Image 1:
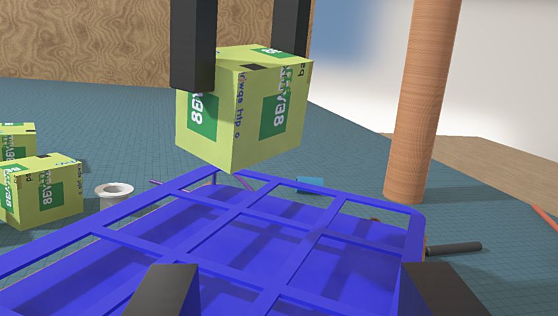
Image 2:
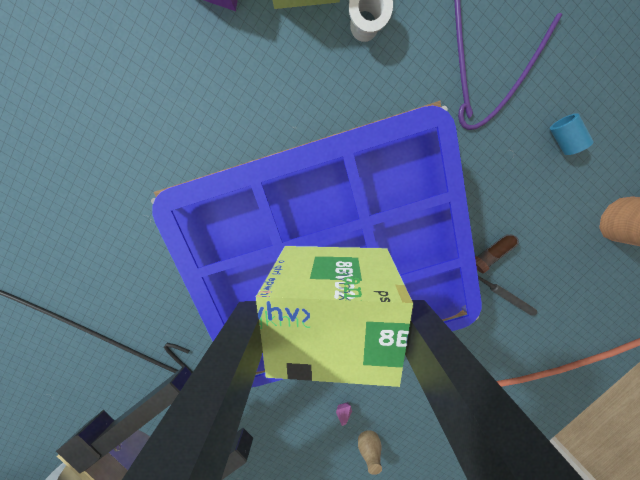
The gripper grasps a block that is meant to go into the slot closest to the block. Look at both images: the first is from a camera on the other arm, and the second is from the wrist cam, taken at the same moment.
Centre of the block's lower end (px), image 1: (240, 145)
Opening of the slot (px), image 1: (253, 240)
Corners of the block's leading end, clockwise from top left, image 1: (175, 144), (248, 122), (300, 145), (230, 174)
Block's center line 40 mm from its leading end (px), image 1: (247, 70)
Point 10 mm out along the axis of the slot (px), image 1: (254, 224)
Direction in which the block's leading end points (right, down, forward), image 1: [-0.13, 0.89, 0.43]
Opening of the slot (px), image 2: (332, 267)
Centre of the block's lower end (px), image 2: (334, 279)
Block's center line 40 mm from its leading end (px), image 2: (332, 330)
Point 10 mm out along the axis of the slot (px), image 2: (333, 272)
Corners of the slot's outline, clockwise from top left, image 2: (285, 251), (362, 228), (376, 282), (303, 304)
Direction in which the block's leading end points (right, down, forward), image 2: [0.08, -0.36, 0.93]
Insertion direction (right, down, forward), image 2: [-0.04, -0.24, 0.97]
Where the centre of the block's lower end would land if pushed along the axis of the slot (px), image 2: (328, 252)
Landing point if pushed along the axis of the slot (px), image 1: (233, 234)
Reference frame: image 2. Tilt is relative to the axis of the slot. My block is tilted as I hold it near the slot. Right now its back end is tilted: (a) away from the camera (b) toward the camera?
a
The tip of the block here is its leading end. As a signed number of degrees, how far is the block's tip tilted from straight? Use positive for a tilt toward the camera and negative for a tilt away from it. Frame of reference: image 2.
+5.4°
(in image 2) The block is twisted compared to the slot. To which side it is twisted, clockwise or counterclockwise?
Clockwise
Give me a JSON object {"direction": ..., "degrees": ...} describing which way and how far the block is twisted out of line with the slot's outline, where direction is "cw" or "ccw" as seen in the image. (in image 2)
{"direction": "cw", "degrees": 16.5}
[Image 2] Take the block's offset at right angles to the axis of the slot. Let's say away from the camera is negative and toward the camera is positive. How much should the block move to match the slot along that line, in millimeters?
-13 mm
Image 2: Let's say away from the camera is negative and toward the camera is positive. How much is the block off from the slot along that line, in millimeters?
+13 mm
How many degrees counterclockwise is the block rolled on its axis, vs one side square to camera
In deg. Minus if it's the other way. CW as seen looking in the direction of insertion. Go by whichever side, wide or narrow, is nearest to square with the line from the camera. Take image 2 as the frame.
1.4
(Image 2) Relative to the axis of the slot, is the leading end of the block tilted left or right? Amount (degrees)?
Right, 8.3°
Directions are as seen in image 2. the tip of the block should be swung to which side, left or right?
left
